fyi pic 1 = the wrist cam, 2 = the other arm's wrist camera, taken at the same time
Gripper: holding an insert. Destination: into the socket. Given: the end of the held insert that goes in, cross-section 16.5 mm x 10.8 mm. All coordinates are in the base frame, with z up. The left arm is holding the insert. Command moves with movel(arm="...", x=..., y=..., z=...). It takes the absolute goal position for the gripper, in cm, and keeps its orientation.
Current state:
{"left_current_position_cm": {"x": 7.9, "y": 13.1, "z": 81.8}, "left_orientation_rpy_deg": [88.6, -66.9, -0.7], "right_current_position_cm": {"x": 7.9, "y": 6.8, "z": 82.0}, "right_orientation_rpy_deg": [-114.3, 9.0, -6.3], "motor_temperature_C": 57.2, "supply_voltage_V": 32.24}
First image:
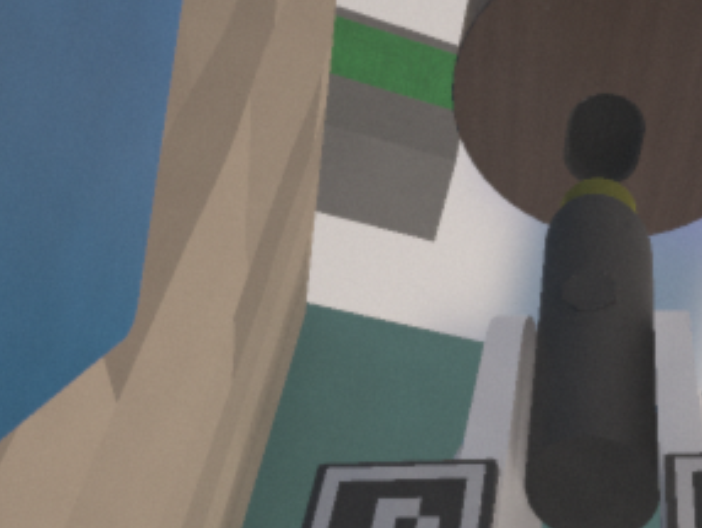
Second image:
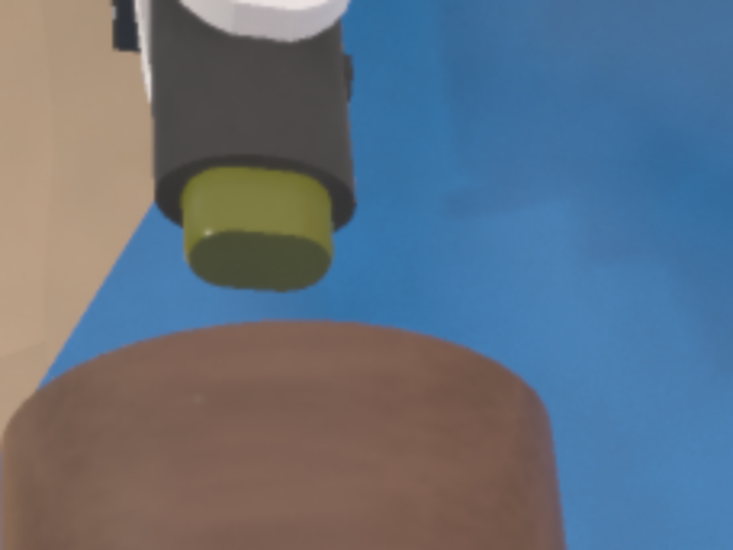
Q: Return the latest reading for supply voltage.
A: 32.24 V
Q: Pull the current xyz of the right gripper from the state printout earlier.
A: {"x": 7.9, "y": 6.8, "z": 82.0}
